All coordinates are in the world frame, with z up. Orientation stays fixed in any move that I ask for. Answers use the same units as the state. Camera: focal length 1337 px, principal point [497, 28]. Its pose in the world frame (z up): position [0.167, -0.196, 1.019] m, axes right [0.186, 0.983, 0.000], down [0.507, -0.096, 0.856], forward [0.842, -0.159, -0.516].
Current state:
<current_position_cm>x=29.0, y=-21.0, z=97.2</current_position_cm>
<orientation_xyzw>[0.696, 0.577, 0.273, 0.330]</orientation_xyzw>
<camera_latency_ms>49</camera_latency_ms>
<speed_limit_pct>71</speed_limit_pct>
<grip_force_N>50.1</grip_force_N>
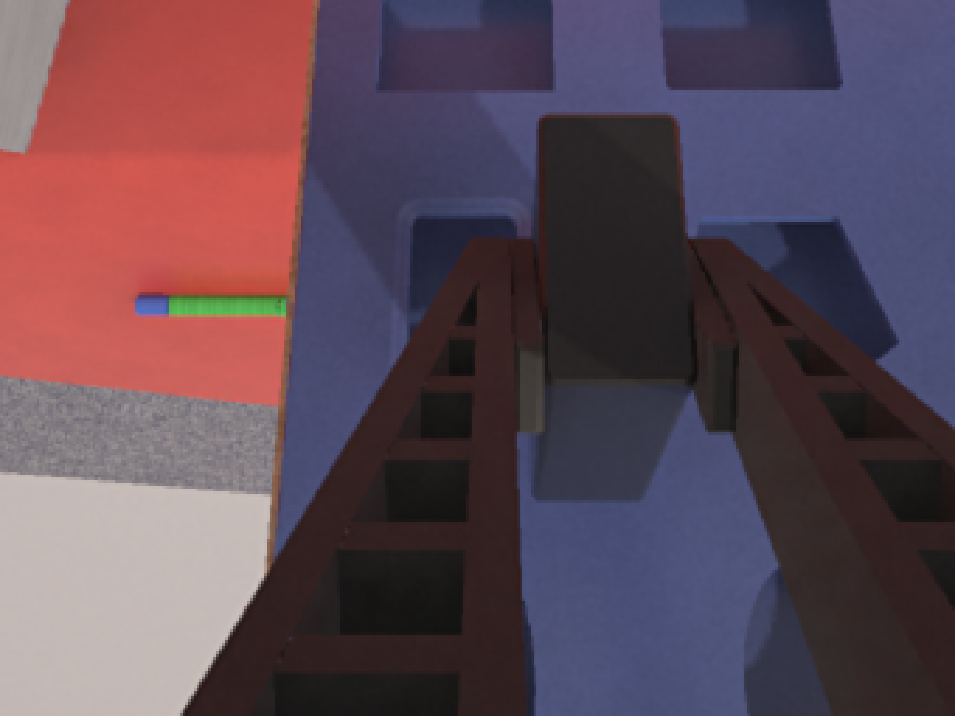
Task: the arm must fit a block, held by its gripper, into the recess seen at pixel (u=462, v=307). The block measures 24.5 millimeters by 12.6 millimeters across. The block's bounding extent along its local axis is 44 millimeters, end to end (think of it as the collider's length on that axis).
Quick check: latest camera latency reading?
49 ms
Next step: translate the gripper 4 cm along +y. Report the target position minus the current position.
x=0.0, y=4.0, z=0.0
